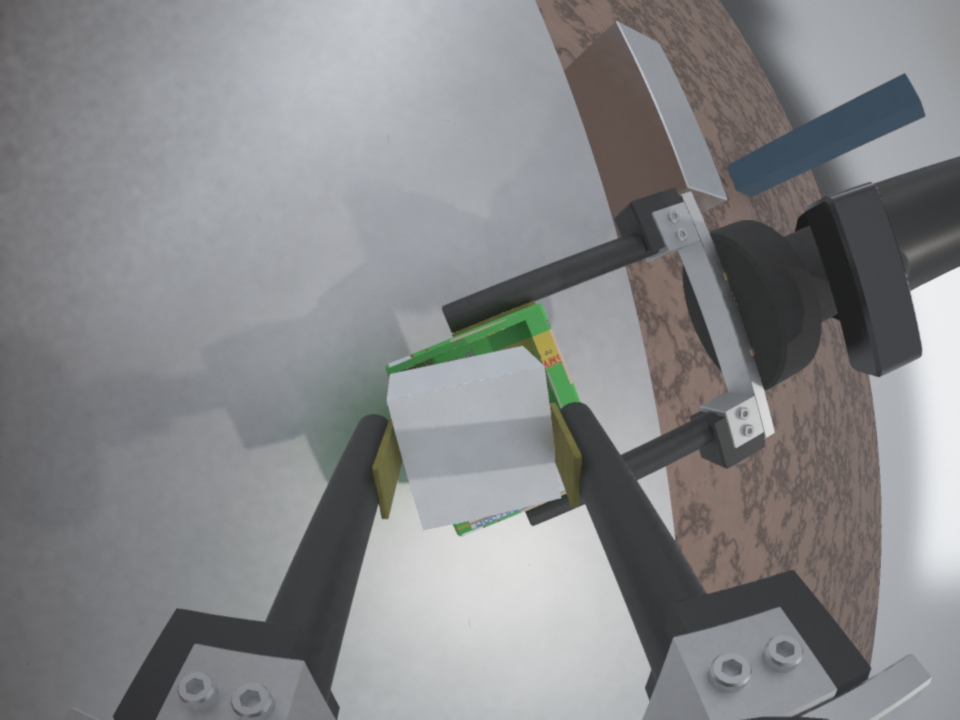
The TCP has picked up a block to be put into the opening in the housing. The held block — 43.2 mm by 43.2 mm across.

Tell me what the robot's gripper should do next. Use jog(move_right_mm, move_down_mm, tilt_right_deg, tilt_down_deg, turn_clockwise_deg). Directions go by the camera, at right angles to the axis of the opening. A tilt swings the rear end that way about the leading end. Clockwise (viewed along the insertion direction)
jog(7.3, -3.8, -5, -15, -10)
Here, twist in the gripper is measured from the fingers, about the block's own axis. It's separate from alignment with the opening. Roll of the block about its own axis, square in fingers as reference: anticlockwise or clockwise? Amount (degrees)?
7.1° anticlockwise
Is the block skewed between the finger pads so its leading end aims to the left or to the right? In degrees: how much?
6.8° left
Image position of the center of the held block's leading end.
[469, 421]
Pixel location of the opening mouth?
[489, 407]
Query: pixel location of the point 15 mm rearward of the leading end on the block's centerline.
[475, 440]
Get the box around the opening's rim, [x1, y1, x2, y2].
[400, 319, 573, 492]
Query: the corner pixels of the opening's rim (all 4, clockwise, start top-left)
[400, 370], [525, 319], [573, 441], [452, 492]
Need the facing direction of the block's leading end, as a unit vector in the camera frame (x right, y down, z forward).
[-0.15, -0.25, 0.96]
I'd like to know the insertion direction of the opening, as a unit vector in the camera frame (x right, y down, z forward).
[-0.07, 0.00, 1.00]
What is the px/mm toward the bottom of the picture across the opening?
2.8
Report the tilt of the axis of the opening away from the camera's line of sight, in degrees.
7.6
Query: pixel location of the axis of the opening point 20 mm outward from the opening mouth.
[494, 414]
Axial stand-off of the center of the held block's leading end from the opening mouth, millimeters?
Can't tell exactly from nearly end-on: roughly 2 to 19 mm. A look from the side would settle it.
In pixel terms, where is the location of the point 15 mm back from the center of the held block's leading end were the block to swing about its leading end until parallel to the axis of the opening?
[471, 428]
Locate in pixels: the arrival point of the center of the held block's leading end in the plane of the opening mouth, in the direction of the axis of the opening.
[468, 418]
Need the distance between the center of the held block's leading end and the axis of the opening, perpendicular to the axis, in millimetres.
8.2
